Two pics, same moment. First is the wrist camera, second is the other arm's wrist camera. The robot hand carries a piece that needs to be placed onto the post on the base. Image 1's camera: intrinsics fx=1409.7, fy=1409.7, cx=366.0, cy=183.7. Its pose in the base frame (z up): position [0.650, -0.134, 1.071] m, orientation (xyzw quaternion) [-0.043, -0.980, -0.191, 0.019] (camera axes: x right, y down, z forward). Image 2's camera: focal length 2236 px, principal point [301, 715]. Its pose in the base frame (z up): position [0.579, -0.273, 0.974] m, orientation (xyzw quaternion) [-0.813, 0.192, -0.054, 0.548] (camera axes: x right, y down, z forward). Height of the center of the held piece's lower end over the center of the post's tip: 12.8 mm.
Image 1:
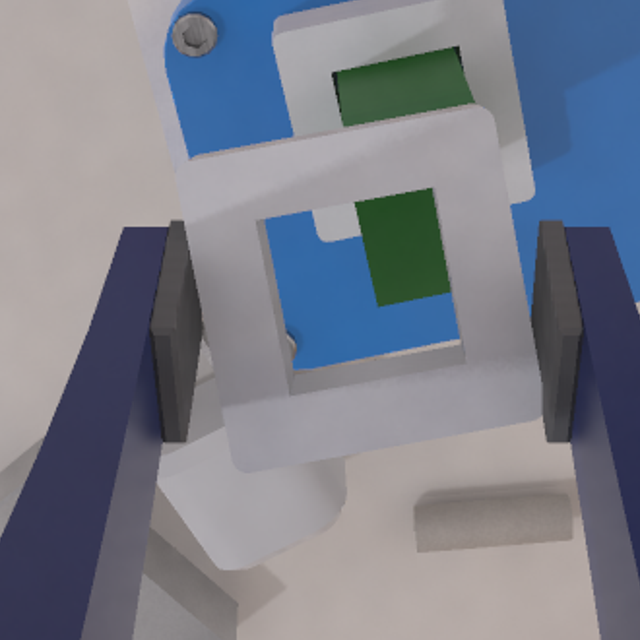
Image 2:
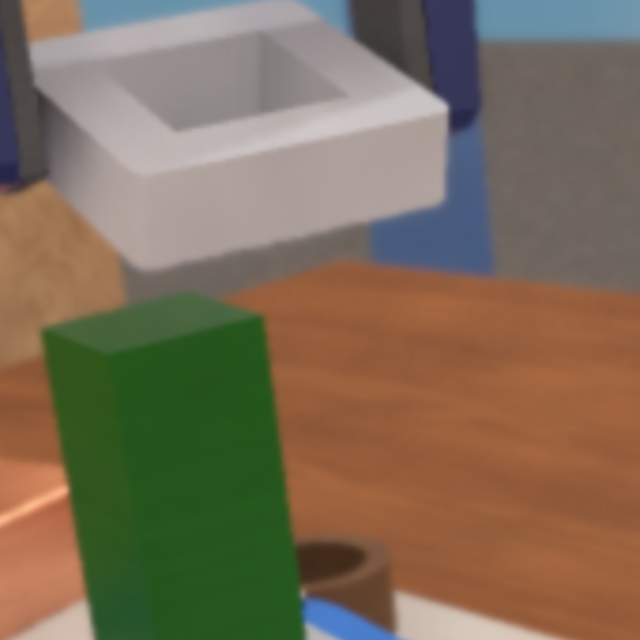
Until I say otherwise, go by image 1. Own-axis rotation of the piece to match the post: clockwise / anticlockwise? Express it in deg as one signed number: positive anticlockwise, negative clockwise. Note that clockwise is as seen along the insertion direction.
1
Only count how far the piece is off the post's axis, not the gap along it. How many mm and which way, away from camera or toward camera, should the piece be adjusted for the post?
1.9 mm away from the camera.
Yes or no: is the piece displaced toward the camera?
Yes
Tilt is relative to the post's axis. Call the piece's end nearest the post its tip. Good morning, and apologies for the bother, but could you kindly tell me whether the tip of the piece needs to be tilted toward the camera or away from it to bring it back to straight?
Toward
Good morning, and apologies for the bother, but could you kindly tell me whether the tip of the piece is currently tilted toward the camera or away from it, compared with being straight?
Away
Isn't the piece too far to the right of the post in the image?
No
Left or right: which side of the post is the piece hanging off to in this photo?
left
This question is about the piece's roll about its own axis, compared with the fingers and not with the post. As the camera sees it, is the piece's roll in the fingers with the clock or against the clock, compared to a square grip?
against the clock
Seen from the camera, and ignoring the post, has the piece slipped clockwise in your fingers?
No
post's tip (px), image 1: [434, 229]
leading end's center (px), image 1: [362, 277]
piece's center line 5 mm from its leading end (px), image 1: [361, 285]
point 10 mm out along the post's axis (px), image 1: [443, 267]
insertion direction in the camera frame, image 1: [-0.05, -0.37, 0.93]
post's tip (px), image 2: [149, 321]
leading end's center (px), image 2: [220, 171]
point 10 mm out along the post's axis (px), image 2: [134, 217]
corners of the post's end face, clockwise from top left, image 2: [39, 327], [188, 291], [264, 314], [107, 354]
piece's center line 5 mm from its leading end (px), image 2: [220, 121]
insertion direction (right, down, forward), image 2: [0.12, 0.91, 0.39]
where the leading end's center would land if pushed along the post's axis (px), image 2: [238, 304]
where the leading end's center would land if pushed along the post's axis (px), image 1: [356, 228]
